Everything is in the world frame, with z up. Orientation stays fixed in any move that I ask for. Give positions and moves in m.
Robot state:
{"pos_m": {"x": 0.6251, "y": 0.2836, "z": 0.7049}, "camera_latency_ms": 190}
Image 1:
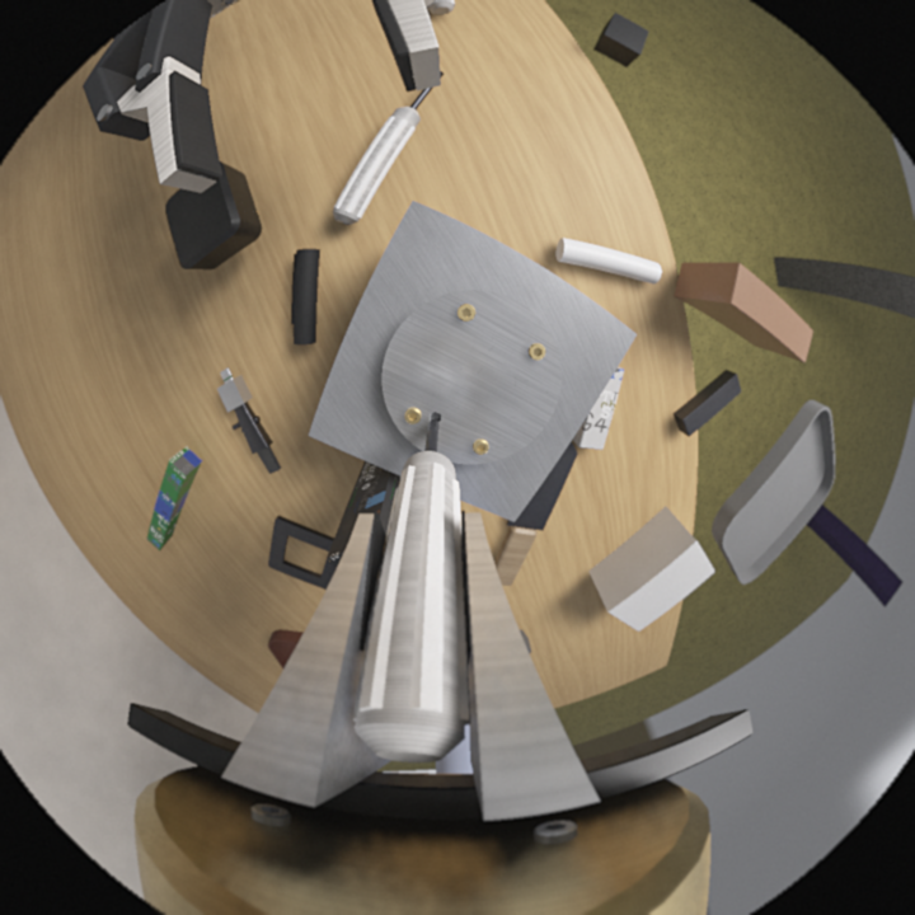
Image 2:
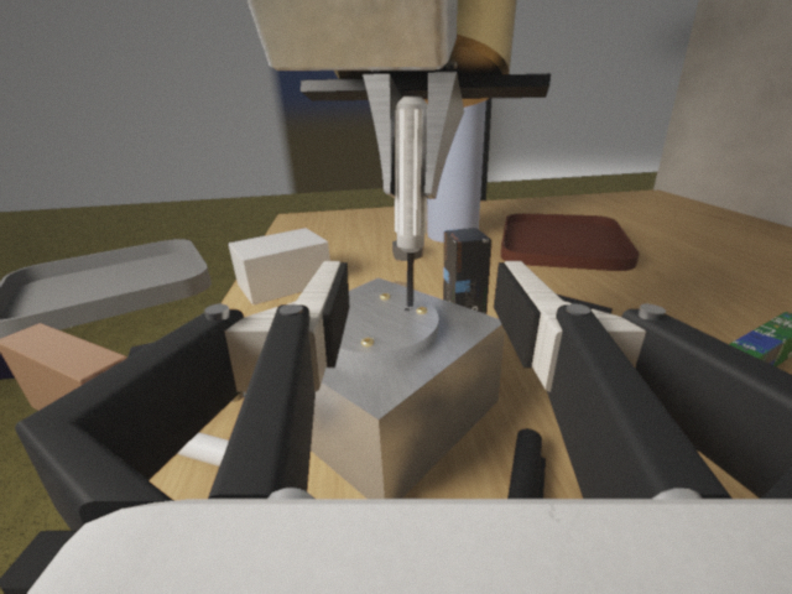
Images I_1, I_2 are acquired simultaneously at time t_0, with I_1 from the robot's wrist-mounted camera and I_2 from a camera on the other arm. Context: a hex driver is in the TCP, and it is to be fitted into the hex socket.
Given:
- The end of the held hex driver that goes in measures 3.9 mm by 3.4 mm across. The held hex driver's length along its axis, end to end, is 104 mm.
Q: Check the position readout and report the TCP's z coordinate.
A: 0.7049
